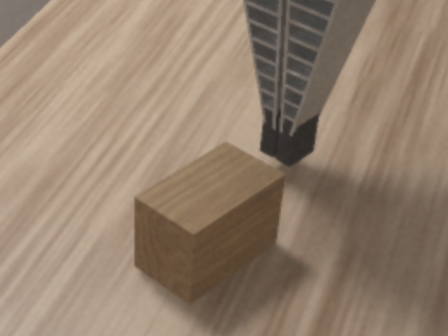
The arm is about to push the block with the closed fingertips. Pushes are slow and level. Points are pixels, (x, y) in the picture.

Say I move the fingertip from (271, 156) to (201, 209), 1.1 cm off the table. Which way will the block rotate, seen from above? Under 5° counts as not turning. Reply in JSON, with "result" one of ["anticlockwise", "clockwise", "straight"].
{"result": "anticlockwise"}
